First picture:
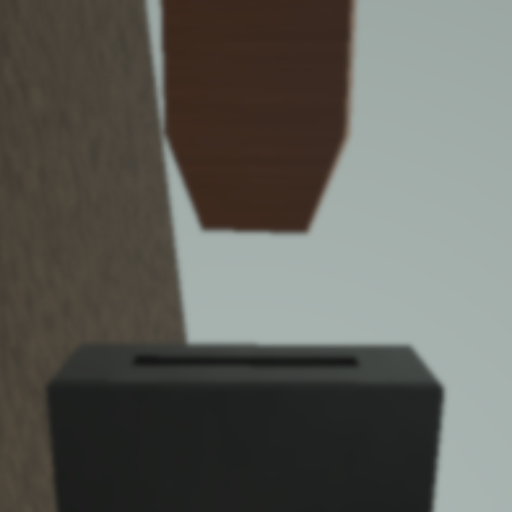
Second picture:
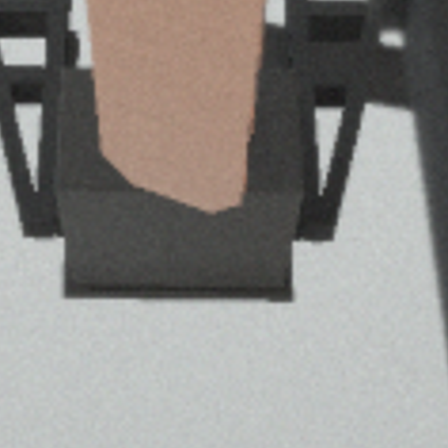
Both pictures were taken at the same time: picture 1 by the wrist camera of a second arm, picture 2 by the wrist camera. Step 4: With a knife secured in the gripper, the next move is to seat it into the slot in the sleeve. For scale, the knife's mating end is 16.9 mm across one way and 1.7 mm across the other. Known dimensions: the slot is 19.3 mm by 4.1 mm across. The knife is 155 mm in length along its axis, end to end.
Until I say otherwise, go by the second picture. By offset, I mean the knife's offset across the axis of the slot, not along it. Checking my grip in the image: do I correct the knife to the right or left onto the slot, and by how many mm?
Right, 0.7 mm

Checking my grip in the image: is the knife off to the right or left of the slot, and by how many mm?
Left, 0.7 mm

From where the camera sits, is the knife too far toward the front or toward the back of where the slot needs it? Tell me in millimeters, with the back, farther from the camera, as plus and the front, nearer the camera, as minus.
-11.8 mm

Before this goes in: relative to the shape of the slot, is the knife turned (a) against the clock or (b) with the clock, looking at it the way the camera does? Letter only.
b
